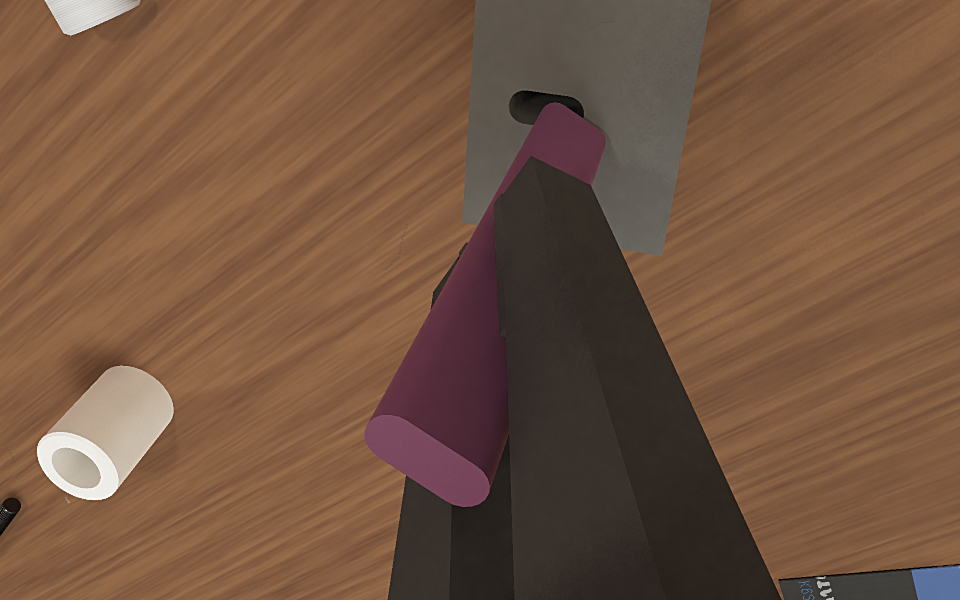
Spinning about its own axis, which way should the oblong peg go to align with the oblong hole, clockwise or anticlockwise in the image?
It should go anticlockwise.
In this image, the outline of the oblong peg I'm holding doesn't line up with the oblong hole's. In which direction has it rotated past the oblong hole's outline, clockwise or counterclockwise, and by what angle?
Clockwise, 27°.
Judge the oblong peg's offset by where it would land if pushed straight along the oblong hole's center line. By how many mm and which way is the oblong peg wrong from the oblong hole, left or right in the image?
5.1 mm right
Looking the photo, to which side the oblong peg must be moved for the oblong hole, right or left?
Left
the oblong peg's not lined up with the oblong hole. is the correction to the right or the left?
to the left
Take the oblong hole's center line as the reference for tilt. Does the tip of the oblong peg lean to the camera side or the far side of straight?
It leans to the far side, by 3°.
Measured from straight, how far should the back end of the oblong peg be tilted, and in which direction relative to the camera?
3°, away from the camera
